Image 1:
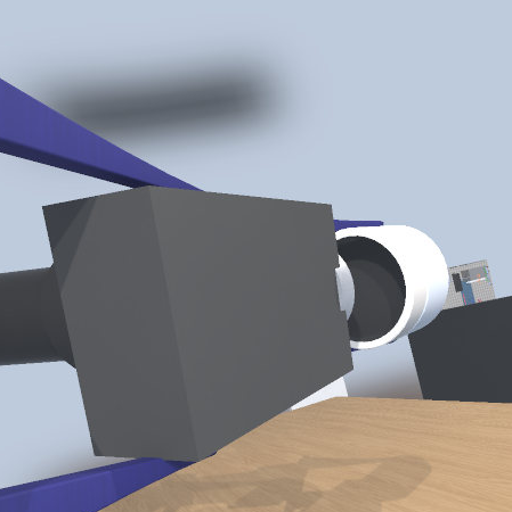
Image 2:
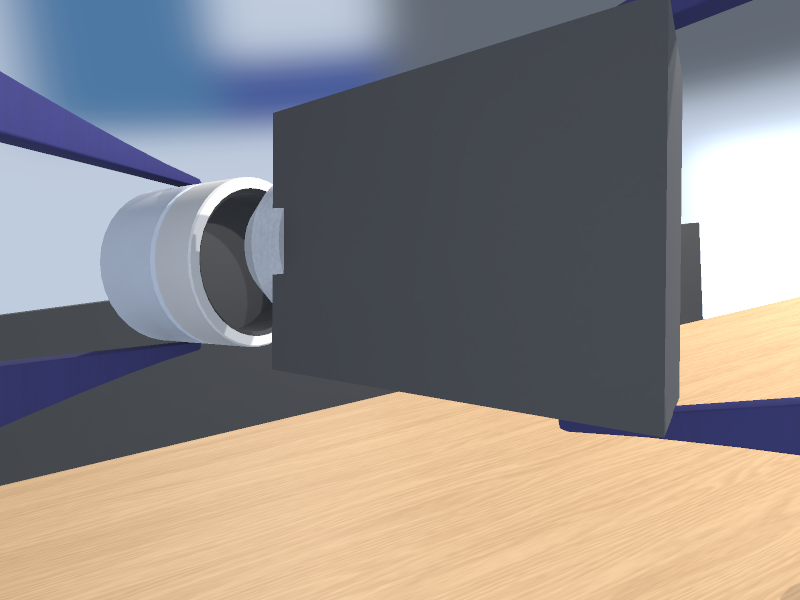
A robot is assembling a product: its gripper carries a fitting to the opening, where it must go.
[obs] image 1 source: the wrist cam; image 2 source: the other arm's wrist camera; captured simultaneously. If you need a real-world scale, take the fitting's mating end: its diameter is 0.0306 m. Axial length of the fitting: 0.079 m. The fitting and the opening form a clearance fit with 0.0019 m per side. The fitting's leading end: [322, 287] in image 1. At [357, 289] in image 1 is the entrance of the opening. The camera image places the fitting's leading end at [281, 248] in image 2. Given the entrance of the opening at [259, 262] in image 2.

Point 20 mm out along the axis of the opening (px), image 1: [326, 297]
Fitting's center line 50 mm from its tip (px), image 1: [215, 311]
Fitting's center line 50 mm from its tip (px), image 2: [491, 237]
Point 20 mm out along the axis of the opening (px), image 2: [323, 260]
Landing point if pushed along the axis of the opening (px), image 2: [242, 251]
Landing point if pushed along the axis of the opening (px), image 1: [341, 283]
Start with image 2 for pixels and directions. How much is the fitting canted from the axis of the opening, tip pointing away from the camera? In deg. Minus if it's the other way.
0
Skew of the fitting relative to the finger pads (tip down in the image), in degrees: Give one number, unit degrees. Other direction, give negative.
-11
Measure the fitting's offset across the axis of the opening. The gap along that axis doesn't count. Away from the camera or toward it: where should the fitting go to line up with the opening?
Away from it
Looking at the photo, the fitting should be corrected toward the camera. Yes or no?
No
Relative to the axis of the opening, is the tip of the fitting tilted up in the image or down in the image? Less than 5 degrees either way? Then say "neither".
neither
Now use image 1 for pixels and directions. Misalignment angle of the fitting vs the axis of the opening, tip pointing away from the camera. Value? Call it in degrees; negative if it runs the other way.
0
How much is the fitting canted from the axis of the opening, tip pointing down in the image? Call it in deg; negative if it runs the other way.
0
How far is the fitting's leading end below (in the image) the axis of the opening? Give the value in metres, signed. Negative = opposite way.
-0.003
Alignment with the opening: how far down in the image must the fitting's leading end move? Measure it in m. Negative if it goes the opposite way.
0.003
